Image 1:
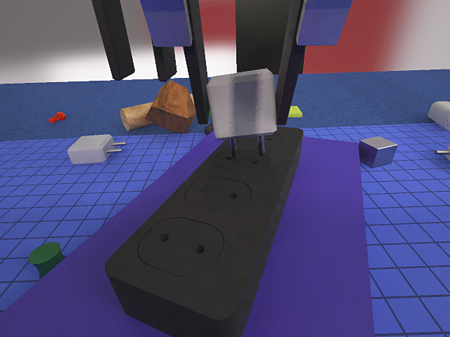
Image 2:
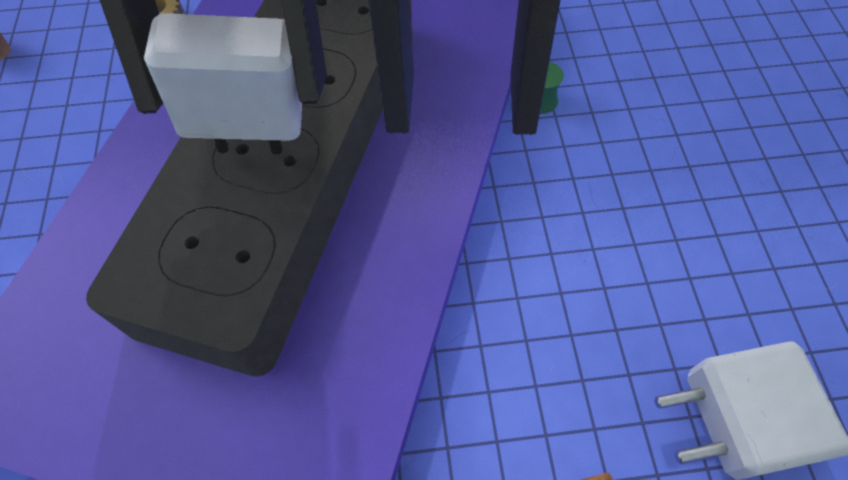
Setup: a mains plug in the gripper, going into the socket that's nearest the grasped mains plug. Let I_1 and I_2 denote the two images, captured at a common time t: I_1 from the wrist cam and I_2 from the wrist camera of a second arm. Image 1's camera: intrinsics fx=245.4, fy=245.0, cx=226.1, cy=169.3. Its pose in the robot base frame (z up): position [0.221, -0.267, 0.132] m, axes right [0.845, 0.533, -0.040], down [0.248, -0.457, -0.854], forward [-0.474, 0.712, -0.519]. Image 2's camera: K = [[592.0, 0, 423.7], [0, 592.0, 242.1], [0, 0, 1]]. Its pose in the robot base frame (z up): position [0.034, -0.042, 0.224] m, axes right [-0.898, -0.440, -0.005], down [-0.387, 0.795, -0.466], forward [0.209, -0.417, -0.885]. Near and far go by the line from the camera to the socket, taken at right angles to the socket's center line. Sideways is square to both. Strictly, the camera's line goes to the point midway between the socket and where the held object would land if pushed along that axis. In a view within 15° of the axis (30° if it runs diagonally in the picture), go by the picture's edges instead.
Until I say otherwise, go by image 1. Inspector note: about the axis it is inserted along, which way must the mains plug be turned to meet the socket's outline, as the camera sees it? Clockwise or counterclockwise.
clockwise
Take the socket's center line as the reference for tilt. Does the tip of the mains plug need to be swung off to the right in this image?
No.
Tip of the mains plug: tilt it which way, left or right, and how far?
6.3° to the left
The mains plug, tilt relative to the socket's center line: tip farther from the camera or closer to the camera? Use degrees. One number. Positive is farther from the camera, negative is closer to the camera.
-1.5
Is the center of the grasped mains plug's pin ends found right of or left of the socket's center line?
right
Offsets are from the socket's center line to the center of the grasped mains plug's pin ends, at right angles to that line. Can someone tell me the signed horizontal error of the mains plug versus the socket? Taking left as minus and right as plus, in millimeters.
+5.0 mm
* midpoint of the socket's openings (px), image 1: [241, 160]
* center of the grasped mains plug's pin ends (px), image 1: [248, 156]
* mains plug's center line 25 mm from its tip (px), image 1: [244, 122]
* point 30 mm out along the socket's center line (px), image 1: [241, 120]
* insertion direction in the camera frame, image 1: [0.04, 0.85, 0.52]
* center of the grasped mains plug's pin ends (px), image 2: [250, 149]
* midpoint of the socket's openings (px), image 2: [265, 154]
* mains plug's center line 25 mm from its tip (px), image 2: [238, 105]
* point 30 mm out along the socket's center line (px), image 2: [243, 99]
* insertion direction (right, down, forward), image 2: [0.01, 0.47, 0.88]
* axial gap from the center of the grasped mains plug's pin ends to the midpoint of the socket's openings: 3.2 mm
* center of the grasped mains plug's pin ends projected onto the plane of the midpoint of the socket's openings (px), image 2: [252, 155]
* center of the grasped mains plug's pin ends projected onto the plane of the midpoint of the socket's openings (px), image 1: [248, 160]
